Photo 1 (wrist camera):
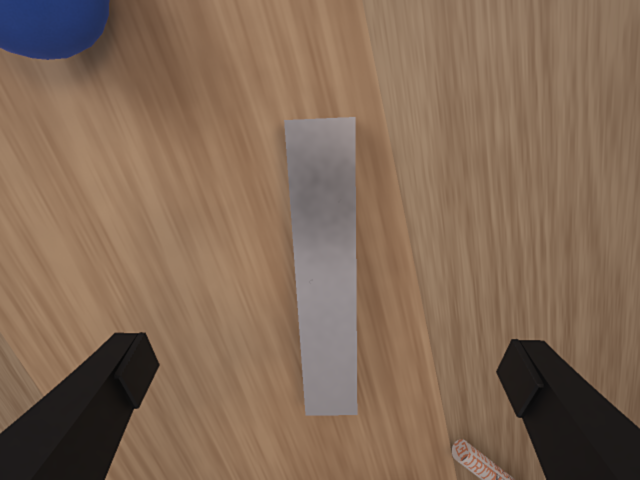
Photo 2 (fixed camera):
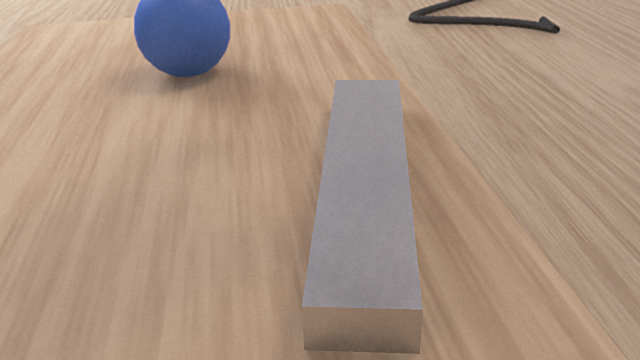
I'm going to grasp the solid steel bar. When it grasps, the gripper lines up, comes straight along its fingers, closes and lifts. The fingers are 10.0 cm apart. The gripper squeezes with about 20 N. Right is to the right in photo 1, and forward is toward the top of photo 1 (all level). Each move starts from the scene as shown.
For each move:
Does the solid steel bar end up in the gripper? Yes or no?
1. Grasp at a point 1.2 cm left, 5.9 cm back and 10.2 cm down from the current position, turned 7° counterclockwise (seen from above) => No
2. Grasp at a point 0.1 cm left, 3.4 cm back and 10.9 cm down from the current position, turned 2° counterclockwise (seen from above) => Yes
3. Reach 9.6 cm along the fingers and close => No
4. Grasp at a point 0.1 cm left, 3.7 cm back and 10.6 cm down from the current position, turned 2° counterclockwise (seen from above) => Yes
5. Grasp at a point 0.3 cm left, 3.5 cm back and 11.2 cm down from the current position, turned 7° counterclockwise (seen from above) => Yes
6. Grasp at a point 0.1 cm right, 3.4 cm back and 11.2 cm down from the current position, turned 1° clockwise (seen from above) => Yes
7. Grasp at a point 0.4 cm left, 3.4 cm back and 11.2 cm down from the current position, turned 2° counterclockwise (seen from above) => Yes
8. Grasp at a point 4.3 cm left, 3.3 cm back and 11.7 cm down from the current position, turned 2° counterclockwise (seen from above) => No
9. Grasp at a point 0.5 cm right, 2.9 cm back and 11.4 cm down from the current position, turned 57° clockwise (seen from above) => No
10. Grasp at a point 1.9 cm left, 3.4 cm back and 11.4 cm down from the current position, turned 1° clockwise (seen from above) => Yes
